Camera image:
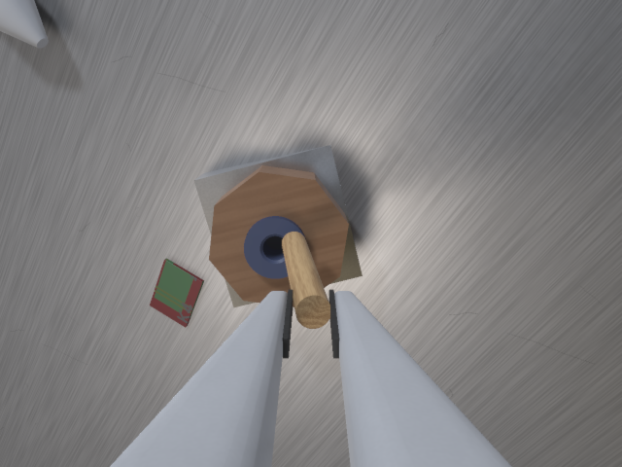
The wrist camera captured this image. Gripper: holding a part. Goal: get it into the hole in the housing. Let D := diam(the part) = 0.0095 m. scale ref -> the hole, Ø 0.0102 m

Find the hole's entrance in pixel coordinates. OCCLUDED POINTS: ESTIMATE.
(275, 249)

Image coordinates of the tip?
(293, 243)

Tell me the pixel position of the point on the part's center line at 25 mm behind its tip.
(299, 262)

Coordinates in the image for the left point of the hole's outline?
(262, 247)

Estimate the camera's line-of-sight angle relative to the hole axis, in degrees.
16

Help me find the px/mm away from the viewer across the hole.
2.4

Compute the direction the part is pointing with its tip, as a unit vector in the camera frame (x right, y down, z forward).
[-0.11, -0.25, 0.96]

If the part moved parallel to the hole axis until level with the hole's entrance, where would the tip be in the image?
(294, 238)

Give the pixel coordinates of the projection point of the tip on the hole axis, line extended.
(274, 253)

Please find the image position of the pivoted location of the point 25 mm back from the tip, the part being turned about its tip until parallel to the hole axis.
(292, 262)

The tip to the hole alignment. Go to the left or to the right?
Left

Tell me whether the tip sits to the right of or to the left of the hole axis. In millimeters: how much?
7.1 mm right

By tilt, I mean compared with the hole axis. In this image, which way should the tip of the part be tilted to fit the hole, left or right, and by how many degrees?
Right, 5 degrees

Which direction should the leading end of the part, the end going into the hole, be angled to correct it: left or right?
right

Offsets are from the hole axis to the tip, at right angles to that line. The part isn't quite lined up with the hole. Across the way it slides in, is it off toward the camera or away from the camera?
toward

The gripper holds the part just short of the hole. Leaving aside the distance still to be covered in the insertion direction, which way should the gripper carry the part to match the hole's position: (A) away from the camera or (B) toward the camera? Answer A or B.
A

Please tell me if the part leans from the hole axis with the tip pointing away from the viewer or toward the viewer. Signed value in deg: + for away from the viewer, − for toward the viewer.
1
